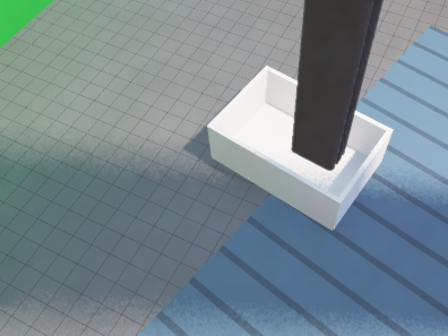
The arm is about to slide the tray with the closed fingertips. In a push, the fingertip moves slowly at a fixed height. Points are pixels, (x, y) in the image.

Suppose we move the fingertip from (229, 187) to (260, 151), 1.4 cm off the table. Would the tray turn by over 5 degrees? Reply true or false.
true
